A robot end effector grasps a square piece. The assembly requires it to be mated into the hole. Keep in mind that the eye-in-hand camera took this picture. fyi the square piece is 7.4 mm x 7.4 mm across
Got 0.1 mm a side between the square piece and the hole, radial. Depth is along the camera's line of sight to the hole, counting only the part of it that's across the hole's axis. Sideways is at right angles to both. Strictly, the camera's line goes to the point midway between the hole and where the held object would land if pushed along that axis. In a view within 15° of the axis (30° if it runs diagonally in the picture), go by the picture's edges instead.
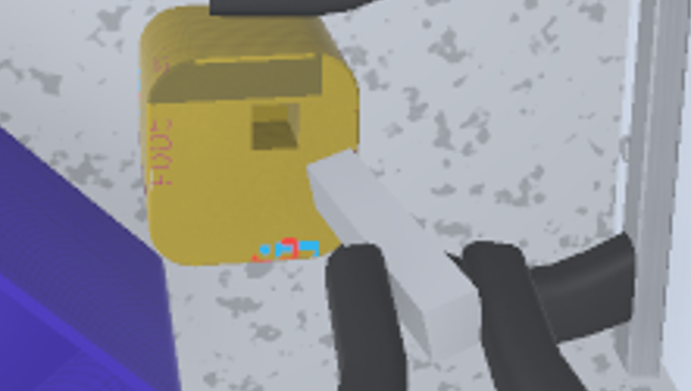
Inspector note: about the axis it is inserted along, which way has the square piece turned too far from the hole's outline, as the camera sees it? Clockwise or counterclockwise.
counterclockwise
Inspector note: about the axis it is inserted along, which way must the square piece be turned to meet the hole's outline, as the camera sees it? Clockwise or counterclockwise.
clockwise
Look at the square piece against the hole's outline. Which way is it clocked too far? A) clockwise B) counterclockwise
B
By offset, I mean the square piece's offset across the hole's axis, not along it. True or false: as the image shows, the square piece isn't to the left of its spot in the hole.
True
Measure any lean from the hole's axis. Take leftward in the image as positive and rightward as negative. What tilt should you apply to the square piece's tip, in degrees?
-10°
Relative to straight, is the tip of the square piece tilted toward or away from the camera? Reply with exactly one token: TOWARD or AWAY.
TOWARD
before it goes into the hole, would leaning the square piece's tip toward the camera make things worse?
yes
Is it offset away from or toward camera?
Away
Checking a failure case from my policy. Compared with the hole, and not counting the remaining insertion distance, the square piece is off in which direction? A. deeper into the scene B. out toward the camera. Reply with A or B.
A
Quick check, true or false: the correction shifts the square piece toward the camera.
True
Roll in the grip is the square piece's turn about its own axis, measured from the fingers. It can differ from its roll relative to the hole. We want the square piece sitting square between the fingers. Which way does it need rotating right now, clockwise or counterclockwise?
It needs rotating clockwise, by 14°.
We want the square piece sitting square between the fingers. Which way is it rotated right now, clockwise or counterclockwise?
Right now it's rotated counterclockwise, by 14°.
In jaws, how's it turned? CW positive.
-14°
